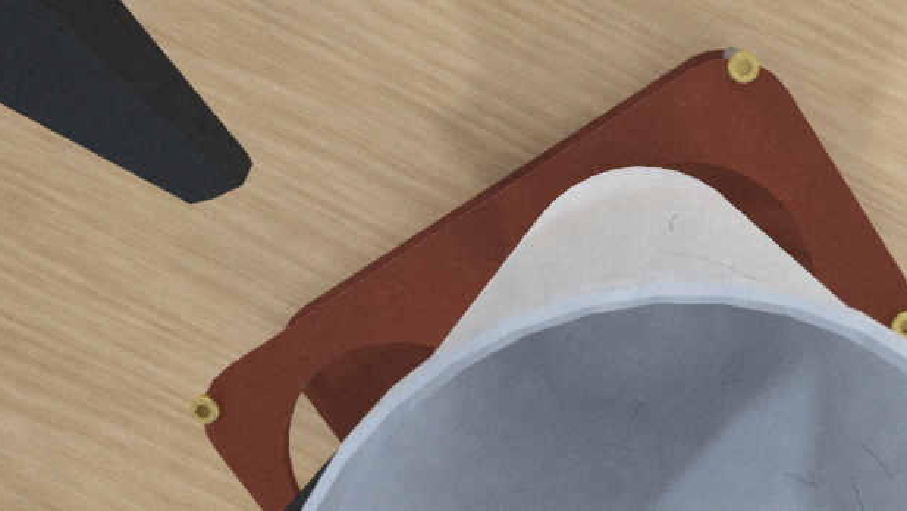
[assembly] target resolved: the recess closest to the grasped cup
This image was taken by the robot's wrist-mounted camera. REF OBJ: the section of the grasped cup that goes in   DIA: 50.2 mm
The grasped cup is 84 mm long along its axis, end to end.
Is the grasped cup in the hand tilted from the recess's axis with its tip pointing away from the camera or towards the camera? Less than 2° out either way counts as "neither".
neither
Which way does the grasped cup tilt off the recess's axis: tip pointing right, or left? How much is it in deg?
left, 5.2°
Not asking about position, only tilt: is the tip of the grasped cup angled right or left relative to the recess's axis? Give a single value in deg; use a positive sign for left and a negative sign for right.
5.2
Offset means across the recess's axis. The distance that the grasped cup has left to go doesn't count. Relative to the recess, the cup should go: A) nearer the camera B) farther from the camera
B
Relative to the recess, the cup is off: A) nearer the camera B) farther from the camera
A
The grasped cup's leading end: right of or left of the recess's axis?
left
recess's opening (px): (685, 286)
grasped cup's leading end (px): (640, 288)
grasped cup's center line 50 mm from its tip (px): (654, 431)
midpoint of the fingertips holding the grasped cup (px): (657, 396)
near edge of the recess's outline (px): (692, 161)
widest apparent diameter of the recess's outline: 256 px
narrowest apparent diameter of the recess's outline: 243 px
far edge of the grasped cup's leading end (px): (634, 403)
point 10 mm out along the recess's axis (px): (685, 305)
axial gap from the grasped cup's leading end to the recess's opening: 16.0 mm
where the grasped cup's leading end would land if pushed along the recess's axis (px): (644, 260)
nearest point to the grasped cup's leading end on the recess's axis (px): (686, 317)
